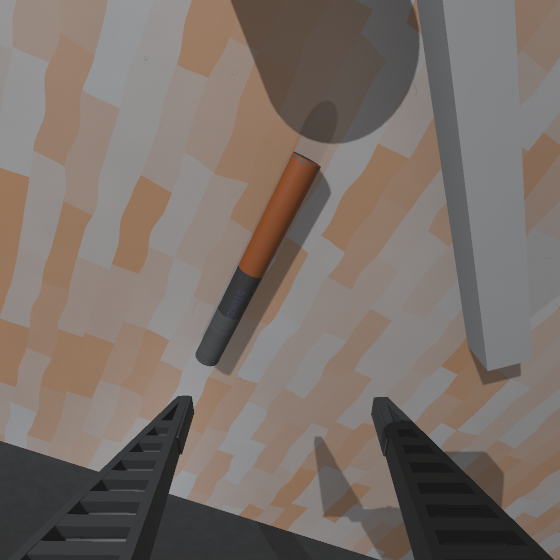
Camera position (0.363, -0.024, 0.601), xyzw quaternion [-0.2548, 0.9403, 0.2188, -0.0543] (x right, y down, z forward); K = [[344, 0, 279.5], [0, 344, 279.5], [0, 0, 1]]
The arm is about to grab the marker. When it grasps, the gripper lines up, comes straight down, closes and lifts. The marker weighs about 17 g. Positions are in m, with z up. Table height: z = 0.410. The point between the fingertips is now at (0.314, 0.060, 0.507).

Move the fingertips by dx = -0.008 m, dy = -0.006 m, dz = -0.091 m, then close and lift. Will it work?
No.

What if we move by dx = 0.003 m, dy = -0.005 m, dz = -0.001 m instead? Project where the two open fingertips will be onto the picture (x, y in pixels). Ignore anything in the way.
(191, 390) and (373, 391)

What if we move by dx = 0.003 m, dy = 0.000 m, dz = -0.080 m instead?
(222, 296) and (336, 296)

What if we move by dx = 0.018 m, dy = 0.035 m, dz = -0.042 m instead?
(151, 370) and (281, 371)

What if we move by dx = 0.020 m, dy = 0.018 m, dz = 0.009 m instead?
(113, 434) and (300, 436)

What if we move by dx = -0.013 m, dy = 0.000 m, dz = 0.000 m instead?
(224, 417) and (399, 418)

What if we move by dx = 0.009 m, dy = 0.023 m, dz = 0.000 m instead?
(147, 433) and (316, 434)

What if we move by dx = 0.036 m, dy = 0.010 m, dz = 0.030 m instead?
(35, 460) and (271, 462)
